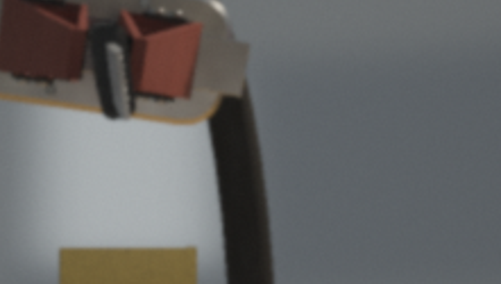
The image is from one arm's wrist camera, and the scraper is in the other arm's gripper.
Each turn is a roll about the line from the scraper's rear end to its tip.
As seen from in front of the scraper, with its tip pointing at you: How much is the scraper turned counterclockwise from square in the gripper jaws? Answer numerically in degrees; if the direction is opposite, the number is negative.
+16.7

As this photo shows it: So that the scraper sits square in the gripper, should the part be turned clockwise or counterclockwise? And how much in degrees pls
16.7° clockwise

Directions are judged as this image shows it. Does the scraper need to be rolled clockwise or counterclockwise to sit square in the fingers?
Clockwise
